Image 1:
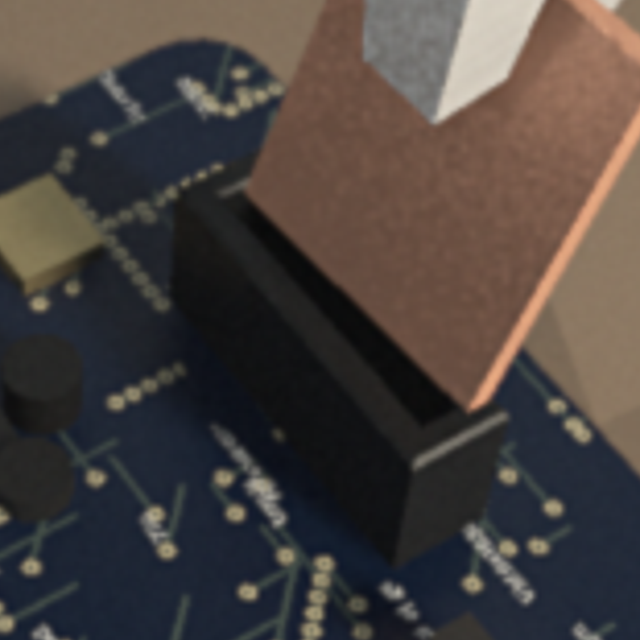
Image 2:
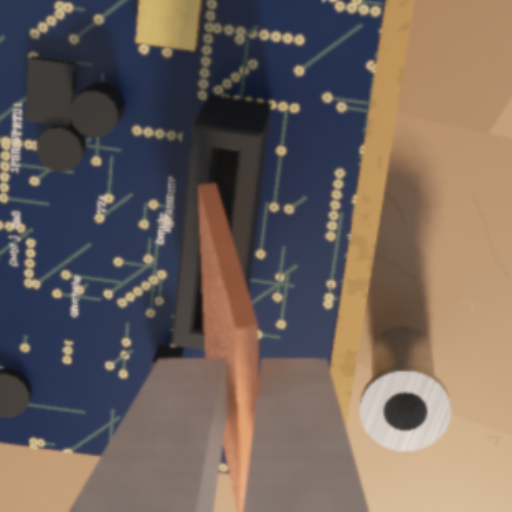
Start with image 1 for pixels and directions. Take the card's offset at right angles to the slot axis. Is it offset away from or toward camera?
Toward
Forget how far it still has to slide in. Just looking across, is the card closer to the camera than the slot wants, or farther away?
closer
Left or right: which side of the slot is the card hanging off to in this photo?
right
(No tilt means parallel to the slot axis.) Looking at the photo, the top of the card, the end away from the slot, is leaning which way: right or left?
right
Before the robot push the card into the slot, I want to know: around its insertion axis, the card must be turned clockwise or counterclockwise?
Clockwise
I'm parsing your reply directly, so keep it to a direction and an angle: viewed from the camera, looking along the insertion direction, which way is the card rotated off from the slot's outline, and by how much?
counterclockwise 7.7°
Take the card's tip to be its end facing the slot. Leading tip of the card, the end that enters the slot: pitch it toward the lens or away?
Away
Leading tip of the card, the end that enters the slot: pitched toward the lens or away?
Toward the lens
